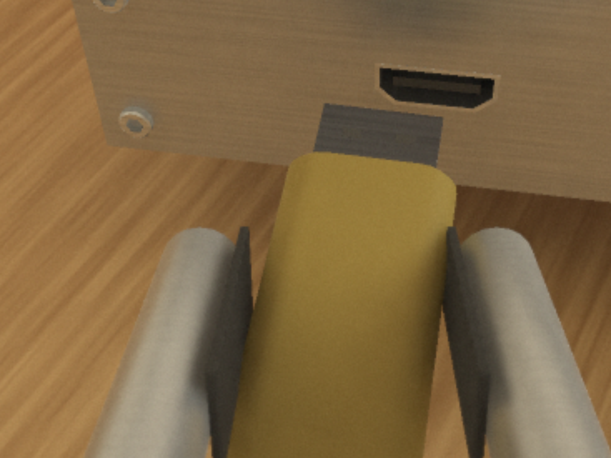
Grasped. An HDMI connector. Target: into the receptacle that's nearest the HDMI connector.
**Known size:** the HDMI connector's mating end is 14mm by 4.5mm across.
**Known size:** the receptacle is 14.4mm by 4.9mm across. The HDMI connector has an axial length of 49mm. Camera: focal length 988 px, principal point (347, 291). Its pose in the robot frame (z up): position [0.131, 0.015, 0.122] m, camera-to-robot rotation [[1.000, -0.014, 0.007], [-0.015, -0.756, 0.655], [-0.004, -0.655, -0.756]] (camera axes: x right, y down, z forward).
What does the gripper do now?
Tilt the HDMI connector's tail end 8 deg towards the camera, pivoting on its tip. Shift the HDMI connector 5.5 mm right and 2.0 mm away from the camera. Then guide it straight in.
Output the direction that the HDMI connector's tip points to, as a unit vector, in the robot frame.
[0.17, 0.97, 0.14]
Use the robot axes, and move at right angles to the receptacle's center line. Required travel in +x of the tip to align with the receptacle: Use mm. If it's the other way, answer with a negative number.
5.1
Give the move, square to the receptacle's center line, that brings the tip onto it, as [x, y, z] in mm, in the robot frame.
[5.1, -1.0, -2.7]
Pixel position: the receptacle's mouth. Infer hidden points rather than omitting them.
(435, 89)
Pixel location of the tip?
(383, 121)
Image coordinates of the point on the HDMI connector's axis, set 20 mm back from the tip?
(357, 259)
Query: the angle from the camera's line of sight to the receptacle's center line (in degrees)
38
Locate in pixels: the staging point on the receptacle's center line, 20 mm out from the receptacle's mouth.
(416, 196)
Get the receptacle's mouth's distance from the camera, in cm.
12.8 cm
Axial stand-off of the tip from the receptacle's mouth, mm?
10.7 mm
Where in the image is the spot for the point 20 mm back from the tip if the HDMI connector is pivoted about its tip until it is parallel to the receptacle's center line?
(355, 242)
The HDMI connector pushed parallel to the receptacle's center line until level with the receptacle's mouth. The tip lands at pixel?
(395, 67)
